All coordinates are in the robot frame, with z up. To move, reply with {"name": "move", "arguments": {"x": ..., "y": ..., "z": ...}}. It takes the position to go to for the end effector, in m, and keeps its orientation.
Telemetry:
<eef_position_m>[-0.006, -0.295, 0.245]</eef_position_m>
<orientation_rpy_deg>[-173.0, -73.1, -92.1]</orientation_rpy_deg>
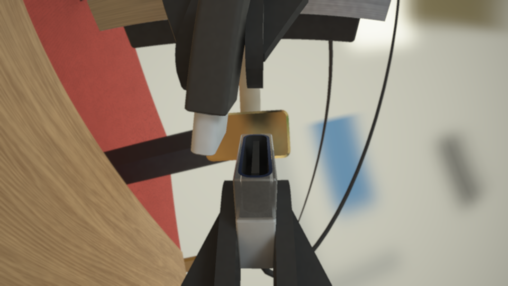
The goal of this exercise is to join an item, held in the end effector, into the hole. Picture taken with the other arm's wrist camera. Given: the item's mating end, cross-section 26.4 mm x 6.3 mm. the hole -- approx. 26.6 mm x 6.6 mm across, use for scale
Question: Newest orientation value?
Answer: [-173.0, -73.1, -92.1]
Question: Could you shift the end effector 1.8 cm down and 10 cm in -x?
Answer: {"name": "move", "arguments": {"x": -0.106, "y": -0.295, "z": 0.227}}
